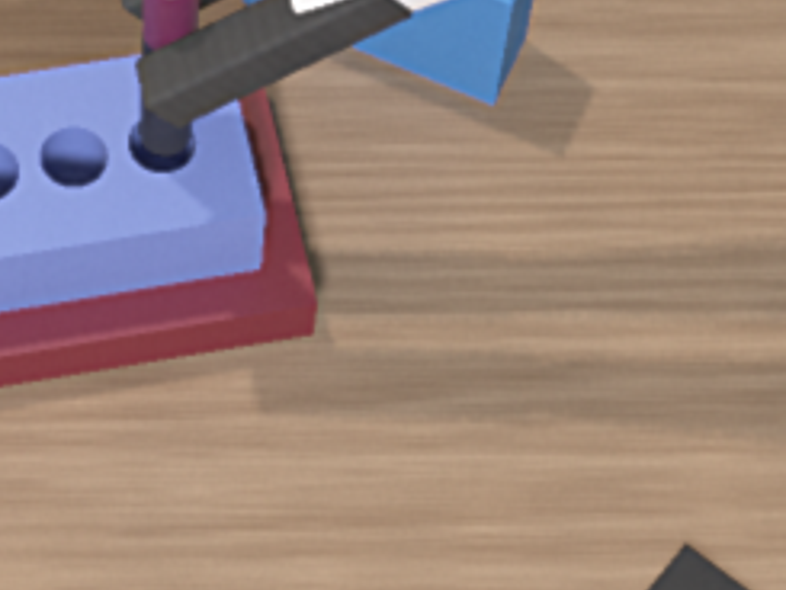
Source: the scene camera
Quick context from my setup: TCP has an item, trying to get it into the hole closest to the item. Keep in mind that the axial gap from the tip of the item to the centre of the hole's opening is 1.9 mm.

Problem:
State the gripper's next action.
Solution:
It's lined up and straight, so guide it straight in.
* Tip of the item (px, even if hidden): [165, 134]
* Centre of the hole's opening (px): [162, 143]
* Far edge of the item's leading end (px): [166, 115]
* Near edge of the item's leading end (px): [164, 152]
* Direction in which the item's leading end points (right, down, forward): [0.01, 0.59, 0.81]
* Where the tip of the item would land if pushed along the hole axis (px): [165, 140]
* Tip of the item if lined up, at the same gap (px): [162, 137]
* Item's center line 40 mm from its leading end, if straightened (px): [170, 9]
